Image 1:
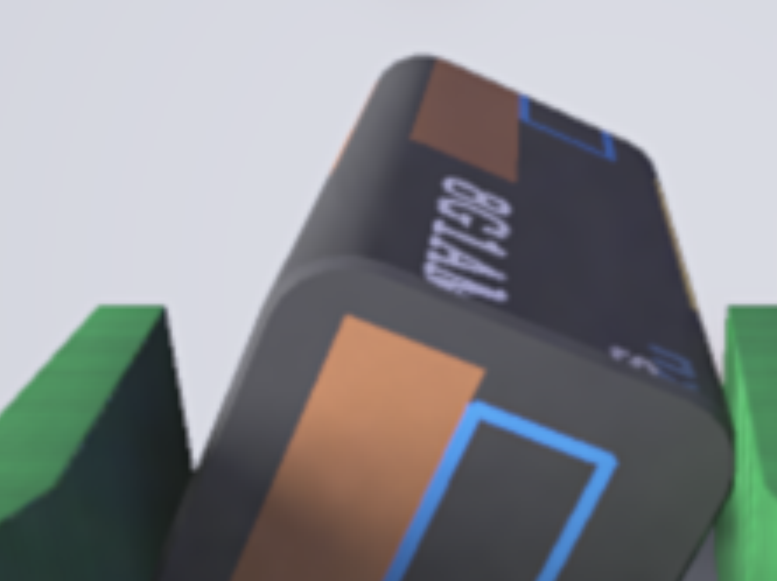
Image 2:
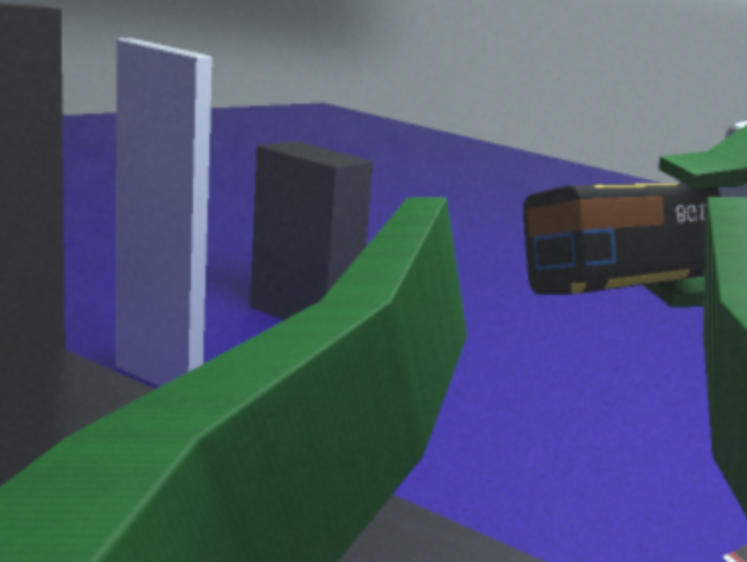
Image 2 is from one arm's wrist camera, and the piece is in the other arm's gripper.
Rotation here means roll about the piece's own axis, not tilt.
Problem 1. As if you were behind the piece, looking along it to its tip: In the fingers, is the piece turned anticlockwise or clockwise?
Clockwise

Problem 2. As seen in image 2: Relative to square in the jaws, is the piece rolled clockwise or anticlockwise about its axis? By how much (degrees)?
Anticlockwise, 25°

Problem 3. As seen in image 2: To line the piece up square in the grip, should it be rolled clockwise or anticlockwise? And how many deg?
Clockwise, 25°

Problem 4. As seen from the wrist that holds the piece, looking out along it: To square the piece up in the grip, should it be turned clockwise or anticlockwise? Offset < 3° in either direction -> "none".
Anticlockwise

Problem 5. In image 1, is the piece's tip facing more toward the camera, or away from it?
Away
